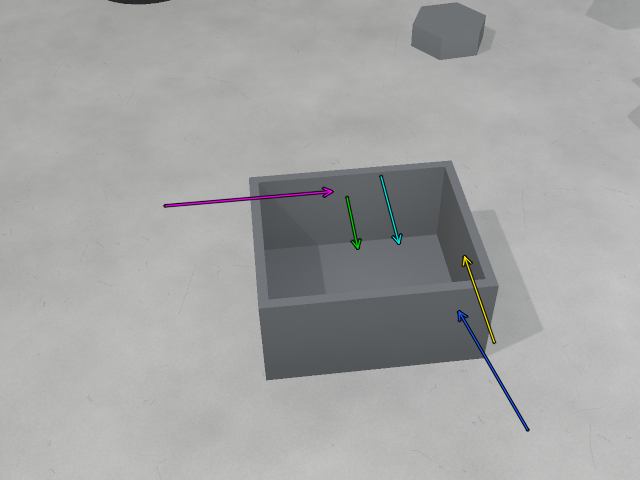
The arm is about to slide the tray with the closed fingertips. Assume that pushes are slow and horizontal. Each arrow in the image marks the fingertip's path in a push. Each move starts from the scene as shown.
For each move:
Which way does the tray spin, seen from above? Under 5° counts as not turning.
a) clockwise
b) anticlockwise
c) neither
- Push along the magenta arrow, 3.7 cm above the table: a
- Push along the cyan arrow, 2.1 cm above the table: a
